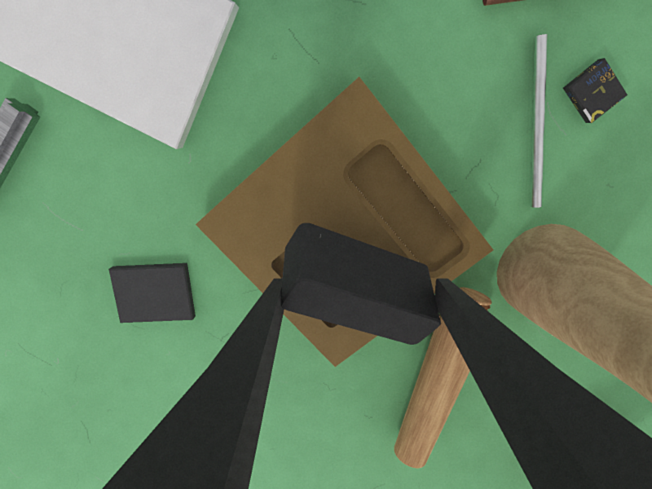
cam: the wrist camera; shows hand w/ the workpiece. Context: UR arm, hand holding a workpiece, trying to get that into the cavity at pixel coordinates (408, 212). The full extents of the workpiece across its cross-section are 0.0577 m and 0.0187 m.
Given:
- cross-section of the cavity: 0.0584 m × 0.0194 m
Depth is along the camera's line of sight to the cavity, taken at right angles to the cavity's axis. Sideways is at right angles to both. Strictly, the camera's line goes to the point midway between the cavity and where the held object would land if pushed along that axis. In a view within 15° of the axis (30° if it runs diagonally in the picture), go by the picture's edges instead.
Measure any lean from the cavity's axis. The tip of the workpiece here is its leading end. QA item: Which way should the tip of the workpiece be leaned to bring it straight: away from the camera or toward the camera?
The tip should be leaned 26.0° away from the camera.
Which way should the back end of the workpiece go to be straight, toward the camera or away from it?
Toward the camera, by 26.0°.
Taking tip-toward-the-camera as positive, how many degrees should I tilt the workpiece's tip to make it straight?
-26.0 degrees
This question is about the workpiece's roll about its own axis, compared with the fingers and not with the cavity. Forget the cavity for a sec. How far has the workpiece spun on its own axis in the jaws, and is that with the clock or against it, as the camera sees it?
26.6 degrees with the clock
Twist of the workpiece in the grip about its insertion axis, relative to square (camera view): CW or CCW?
CW
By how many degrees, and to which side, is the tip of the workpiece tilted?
11.8° to the right
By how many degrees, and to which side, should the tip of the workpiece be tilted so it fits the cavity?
11.8° to the left
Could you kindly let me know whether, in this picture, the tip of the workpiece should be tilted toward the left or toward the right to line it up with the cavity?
The tip should be tilted toward the left.
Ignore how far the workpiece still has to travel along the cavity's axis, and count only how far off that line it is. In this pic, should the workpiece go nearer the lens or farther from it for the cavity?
Nearer
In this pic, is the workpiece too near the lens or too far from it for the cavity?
Too far
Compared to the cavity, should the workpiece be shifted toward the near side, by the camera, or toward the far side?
Toward the near side, 5.7 mm.
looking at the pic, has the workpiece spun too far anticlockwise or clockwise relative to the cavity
anticlockwise
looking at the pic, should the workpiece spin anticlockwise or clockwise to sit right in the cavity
clockwise
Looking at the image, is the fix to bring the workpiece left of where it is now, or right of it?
The fix is to bring it right.
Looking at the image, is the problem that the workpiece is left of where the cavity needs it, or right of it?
It's left of it.
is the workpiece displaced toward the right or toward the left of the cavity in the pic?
toward the left
